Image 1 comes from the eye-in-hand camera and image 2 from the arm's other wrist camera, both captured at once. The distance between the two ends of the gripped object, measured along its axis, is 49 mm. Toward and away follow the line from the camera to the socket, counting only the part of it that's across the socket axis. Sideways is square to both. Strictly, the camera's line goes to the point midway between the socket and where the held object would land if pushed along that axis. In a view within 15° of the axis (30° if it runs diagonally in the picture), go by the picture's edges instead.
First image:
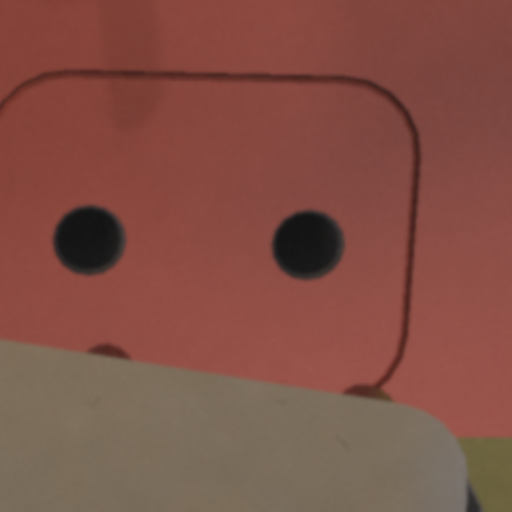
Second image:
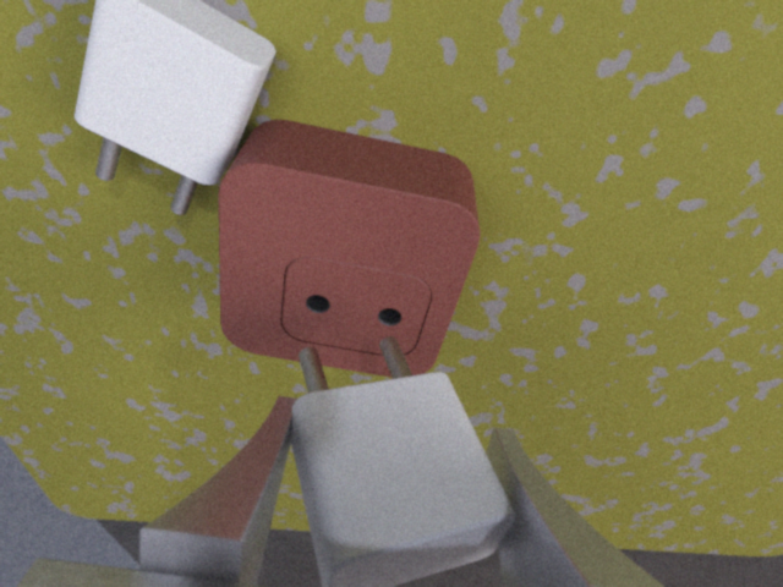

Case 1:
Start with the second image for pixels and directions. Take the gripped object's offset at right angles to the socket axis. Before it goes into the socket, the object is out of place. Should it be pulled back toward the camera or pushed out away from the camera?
Pushed out
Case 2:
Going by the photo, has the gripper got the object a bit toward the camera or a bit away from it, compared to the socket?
A bit toward the camera, 5 mm.
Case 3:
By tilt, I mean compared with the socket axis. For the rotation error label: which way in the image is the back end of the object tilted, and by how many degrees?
Right, 21.9°
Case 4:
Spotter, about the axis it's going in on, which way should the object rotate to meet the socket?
Clockwise
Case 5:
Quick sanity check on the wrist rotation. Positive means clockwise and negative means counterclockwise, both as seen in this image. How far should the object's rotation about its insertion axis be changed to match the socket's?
1.7°
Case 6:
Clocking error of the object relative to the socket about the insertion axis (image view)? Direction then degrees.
CCW 1.7 deg
